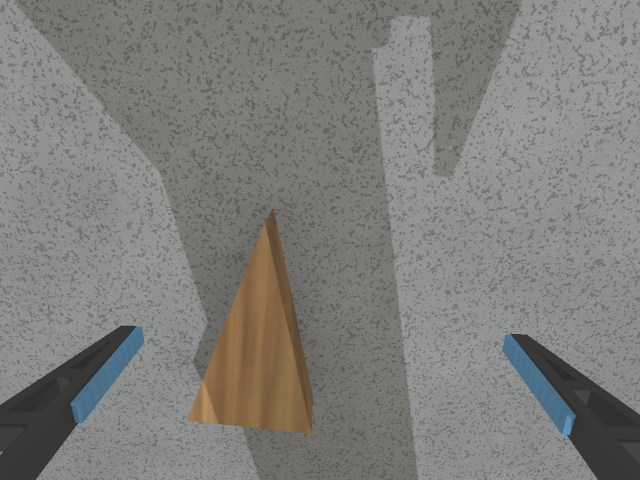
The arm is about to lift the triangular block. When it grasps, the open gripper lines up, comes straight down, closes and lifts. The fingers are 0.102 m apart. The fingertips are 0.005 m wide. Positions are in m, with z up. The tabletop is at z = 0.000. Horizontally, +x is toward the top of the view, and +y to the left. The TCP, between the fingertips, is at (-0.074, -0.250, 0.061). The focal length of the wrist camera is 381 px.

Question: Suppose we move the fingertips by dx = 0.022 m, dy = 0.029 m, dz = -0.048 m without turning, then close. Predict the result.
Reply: It's held firmly, and lifts cleanly.

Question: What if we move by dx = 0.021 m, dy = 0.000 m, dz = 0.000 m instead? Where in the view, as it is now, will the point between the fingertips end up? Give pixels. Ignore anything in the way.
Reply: (322, 271)

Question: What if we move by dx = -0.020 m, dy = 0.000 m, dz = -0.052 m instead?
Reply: (323, 308)

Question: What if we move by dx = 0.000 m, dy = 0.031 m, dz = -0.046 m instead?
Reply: (247, 270)

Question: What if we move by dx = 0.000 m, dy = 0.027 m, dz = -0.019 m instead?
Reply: (242, 304)

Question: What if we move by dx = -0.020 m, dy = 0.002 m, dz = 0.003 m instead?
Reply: (315, 403)

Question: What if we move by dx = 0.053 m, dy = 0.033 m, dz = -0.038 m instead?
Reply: (224, 134)

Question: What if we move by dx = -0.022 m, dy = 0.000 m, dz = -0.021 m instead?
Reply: (323, 358)
